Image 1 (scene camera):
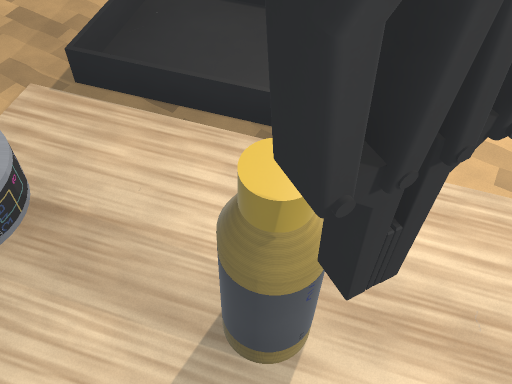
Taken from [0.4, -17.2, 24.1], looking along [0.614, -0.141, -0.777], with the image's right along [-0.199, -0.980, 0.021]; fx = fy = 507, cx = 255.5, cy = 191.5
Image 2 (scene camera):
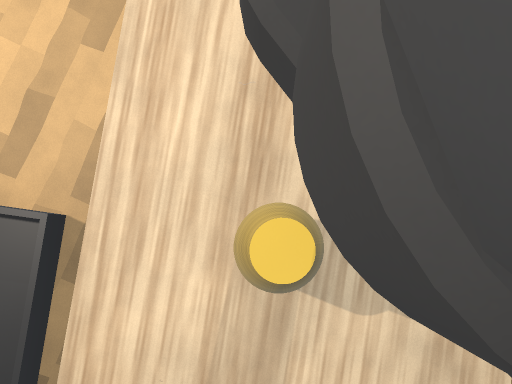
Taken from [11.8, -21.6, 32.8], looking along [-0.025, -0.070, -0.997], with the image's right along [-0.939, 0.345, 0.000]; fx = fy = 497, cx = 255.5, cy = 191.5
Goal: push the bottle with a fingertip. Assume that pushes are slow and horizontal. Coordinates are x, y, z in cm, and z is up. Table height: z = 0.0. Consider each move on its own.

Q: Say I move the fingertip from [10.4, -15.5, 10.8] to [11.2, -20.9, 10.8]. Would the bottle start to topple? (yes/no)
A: yes

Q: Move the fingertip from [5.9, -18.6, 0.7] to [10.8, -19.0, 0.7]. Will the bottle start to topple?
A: No.

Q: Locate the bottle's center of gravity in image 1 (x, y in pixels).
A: [270, 269]

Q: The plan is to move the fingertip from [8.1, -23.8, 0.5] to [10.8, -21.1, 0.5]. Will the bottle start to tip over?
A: No
